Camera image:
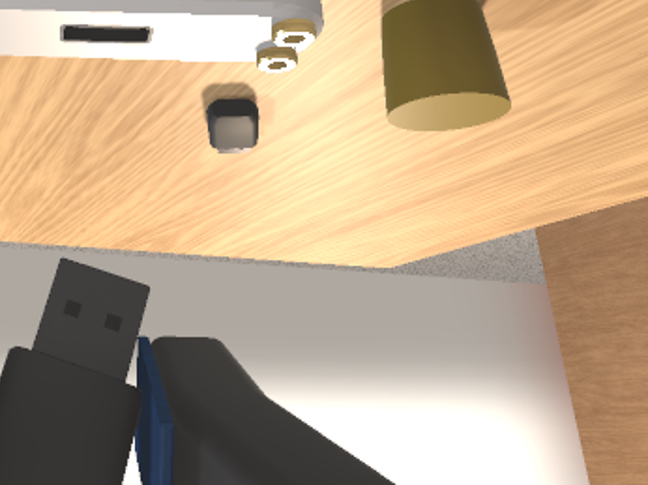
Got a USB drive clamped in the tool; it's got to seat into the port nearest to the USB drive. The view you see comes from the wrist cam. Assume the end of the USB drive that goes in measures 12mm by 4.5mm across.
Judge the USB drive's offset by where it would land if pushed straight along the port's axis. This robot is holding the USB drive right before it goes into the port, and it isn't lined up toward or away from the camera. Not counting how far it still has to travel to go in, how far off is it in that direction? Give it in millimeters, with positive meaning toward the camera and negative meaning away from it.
-1.5 mm
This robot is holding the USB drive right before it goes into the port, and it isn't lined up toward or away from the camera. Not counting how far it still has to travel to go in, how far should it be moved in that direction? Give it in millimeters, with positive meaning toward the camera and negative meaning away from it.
+1.5 mm
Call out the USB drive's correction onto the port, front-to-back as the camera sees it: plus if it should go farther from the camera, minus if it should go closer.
-1.5 mm
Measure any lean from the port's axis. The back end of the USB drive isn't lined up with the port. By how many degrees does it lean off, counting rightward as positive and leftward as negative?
-16°
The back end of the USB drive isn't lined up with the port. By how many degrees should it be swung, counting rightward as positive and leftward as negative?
+16°
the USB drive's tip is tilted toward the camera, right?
no
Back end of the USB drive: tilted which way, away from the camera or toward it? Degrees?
Toward the camera, 2°
